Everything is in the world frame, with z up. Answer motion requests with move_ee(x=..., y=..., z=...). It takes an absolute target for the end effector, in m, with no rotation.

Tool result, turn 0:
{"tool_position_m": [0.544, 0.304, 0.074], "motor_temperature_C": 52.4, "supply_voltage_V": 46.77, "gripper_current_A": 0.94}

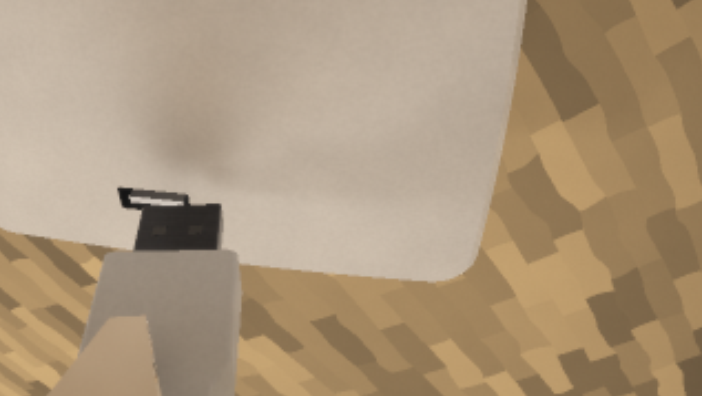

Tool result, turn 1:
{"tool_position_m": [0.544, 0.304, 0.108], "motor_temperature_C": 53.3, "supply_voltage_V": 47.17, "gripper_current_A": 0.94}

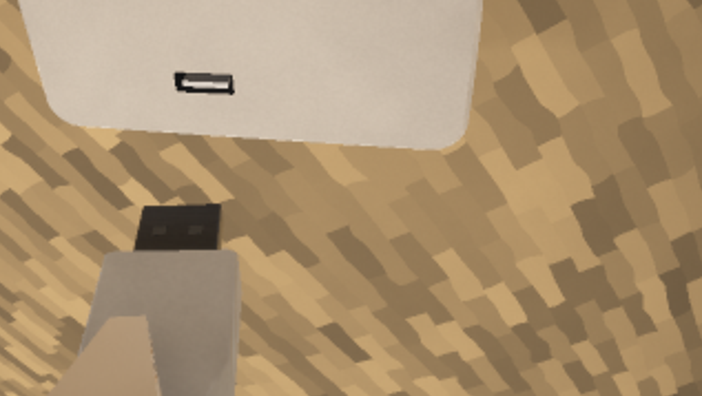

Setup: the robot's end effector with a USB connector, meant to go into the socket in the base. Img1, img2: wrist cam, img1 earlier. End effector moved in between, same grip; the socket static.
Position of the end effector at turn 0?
[0.544, 0.304, 0.074]
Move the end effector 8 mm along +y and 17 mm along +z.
move_ee(x=0.544, y=0.312, z=0.125)
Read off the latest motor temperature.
53.3 C
